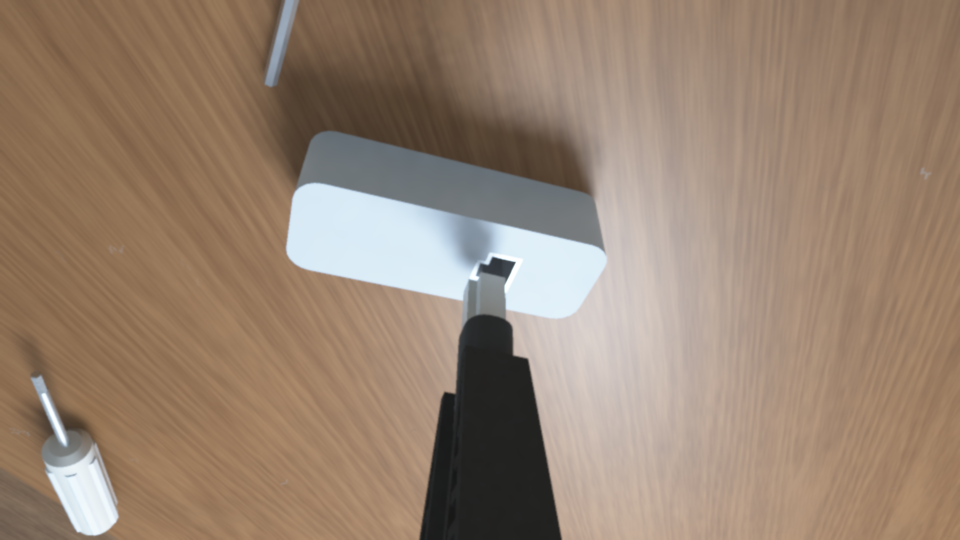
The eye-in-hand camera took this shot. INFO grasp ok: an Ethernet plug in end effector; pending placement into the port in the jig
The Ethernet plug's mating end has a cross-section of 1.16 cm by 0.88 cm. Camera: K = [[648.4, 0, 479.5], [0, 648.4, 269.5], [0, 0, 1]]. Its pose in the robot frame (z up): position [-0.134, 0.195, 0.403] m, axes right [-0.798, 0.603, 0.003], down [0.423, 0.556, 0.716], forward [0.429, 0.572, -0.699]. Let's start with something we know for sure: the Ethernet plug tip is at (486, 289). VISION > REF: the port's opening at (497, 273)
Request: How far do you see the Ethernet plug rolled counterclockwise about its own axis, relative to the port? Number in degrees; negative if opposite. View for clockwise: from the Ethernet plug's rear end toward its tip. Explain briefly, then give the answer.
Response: Across its tip, its midline runs from (470, 285) to (502, 293)
Matched to the port, that would run from (470, 285) to (502, 293)
So it's rolled about 0°
Answer: 0
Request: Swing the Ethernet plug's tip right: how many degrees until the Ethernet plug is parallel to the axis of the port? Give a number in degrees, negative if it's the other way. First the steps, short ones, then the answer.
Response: Tip at (486, 289)
10 mm back along its center line: (485, 318)
If it were straight, that would be at (486, 319)
The difference has a component of 0.9 px left
At about 4.01 px/mm, that's 0.9 / 4.01 = 0.2 mm
Its rear end leans asin(0.2 / 10) = 1° that way, so its tip points right
Answer: -1
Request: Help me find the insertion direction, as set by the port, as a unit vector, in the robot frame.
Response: [0.00, 0.00, -1.00]
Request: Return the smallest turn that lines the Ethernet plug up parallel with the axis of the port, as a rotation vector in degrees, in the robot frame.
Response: [-2, 0, 0]
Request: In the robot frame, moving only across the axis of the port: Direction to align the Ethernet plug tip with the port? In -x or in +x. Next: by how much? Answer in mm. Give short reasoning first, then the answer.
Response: Move right ≈ 3.1 mm, along [-0.82, 0.58, 0.00]
Move away from the camera ≈ 0.7 mm, along [0.58, 0.82, 0.00]
x: 3.1 × -0.82 + 0.7 × 0.58 = -2.1 mm
Answer: -x, 2.1 mm
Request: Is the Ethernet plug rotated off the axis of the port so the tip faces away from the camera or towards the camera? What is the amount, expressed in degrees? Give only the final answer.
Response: Away, 2°
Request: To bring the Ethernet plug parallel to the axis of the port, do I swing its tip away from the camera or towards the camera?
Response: Towards
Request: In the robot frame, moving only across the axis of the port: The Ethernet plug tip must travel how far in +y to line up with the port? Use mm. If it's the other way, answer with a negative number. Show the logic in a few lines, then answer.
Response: Move right ≈ 3.1 mm, along [-0.82, 0.58, 0.00]
Move away from the camera ≈ 0.7 mm, along [0.58, 0.82, 0.00]
y: 3.1 × 0.58 + 0.7 × 0.82 = 2.4 mm
Answer: 2.4
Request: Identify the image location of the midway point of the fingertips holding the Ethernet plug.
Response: (483, 379)
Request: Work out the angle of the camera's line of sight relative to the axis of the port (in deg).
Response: 46°
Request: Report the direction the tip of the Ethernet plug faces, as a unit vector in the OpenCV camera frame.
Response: [0.02, -0.69, 0.72]
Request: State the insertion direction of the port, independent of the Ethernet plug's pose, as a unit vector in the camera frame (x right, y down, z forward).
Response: [0.00, -0.72, 0.70]
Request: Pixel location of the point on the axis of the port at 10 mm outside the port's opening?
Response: (498, 301)
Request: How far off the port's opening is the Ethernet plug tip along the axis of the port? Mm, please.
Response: 6.2 mm
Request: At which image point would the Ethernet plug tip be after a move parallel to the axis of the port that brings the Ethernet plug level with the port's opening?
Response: (486, 272)
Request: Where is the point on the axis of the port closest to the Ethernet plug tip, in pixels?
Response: (498, 291)
